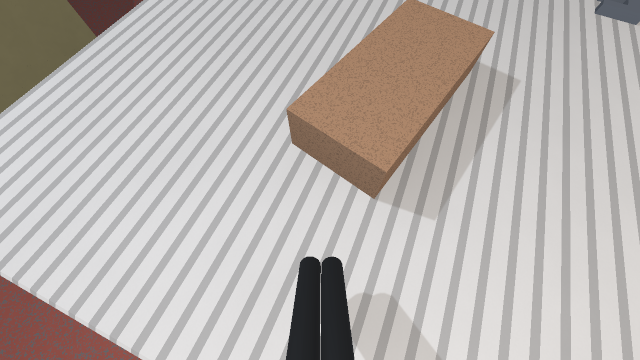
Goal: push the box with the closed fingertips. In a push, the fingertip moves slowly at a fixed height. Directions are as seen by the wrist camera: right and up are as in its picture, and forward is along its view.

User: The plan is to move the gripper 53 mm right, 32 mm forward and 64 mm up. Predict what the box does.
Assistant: It slides, and turns counterclockwise by about 15° (seen from above).
